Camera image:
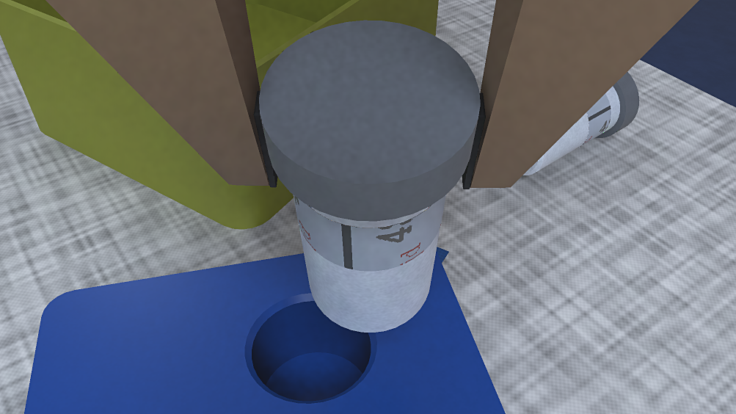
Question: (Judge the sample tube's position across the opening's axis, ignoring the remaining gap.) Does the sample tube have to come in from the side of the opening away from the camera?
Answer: No
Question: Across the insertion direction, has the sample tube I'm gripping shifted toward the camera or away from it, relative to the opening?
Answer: It has shifted toward the camera.
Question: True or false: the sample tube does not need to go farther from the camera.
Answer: False
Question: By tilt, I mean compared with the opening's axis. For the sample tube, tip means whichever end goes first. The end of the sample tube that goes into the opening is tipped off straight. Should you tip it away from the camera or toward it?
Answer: toward
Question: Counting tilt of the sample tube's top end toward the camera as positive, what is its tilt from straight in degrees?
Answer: 14°
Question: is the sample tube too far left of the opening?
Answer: no
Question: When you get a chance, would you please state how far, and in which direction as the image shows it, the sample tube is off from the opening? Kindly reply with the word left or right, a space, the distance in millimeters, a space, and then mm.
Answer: right 13.5 mm
